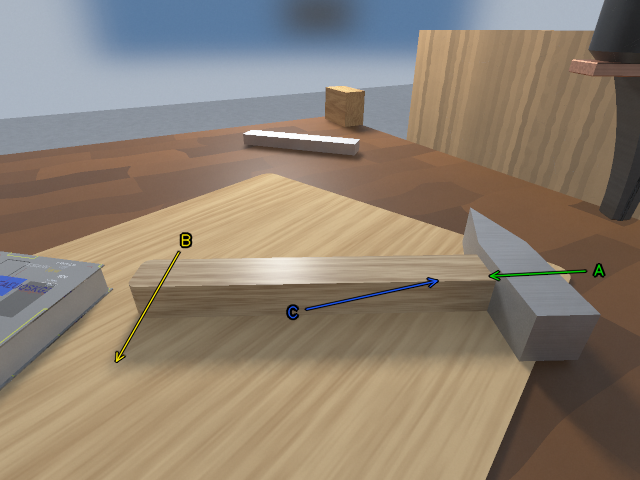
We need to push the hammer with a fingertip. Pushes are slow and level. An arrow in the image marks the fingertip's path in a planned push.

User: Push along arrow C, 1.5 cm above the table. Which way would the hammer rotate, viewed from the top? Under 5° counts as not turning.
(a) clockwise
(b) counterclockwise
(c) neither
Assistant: a
